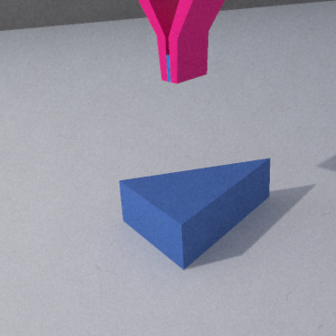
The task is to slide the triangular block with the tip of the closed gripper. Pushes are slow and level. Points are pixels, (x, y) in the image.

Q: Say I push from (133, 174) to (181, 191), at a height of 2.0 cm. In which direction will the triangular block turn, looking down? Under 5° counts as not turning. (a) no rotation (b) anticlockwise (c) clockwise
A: b
